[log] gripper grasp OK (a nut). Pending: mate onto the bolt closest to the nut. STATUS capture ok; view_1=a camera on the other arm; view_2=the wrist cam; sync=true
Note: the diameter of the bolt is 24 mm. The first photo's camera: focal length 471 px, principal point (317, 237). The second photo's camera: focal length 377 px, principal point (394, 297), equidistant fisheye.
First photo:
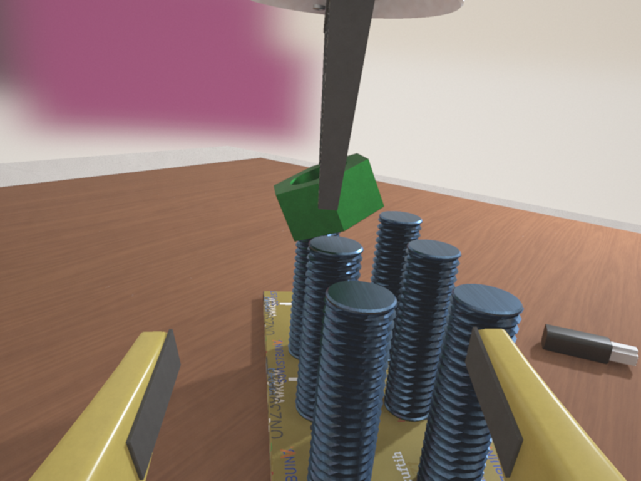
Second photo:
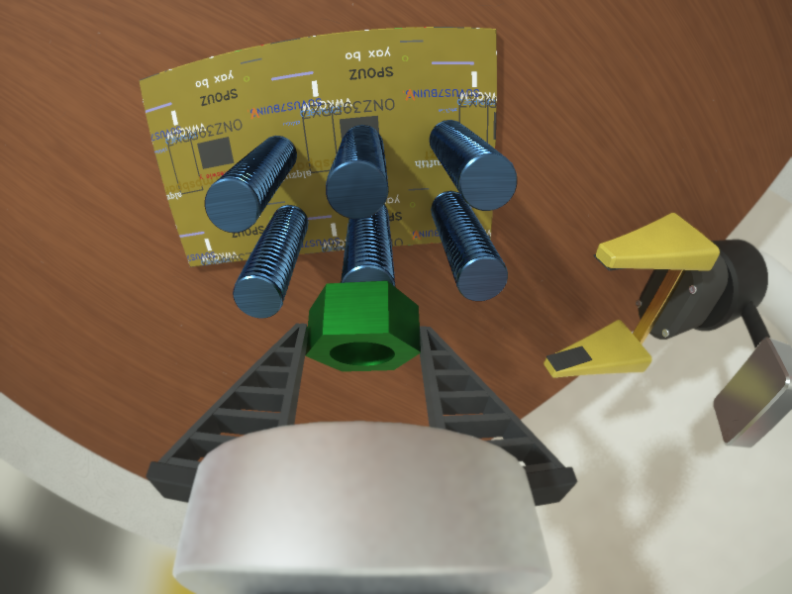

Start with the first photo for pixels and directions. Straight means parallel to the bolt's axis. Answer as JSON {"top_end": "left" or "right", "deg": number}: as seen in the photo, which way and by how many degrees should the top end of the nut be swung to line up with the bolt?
{"top_end": "right", "deg": 25}
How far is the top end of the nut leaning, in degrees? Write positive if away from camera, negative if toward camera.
-2°
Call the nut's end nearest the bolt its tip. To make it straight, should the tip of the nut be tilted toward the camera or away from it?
The tip should be tilted 2° toward the camera.
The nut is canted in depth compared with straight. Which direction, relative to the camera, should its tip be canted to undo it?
Toward the camera
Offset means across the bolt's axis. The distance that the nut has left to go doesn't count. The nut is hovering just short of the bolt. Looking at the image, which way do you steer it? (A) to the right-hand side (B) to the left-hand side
A
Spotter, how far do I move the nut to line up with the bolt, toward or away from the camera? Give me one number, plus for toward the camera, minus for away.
+1.8 mm
